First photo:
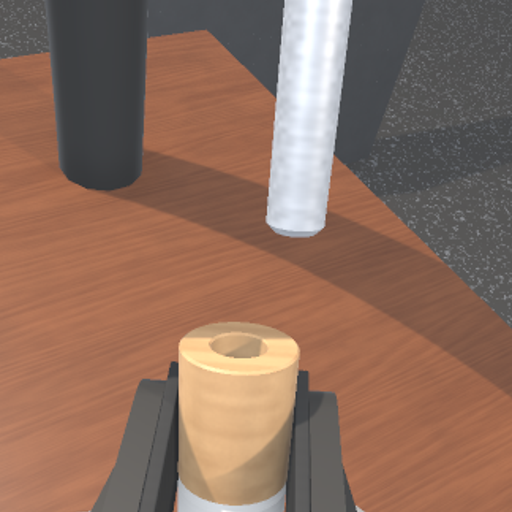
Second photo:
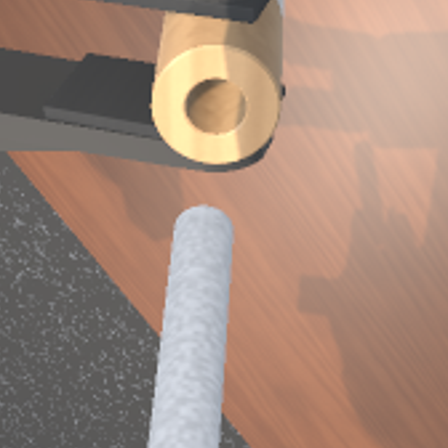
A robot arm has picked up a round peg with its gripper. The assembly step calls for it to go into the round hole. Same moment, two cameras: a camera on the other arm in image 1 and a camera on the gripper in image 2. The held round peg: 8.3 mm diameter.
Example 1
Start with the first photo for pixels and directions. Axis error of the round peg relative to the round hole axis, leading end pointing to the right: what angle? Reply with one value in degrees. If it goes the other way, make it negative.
-1
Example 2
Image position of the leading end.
(294, 231)
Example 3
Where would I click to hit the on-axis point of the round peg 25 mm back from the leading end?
(314, 36)
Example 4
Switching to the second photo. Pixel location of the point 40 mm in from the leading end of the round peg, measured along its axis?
(184, 433)
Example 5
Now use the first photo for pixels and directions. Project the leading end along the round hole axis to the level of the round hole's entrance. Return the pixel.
(284, 349)
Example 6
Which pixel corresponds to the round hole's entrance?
(239, 344)
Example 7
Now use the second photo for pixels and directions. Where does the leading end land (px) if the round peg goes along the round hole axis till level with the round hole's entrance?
(211, 150)
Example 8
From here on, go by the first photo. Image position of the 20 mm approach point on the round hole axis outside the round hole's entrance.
(246, 218)
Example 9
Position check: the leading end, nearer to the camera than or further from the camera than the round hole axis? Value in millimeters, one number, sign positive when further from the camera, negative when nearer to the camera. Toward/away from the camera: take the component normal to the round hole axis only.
-0.7
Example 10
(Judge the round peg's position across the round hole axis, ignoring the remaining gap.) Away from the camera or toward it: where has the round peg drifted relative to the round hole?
Toward it
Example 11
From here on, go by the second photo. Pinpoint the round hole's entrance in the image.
(215, 108)
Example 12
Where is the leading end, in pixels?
(204, 225)
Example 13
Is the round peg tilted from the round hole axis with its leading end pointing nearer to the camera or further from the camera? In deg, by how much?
Nearer, 1 degree
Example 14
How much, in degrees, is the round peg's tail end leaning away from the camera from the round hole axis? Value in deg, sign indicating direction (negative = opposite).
1
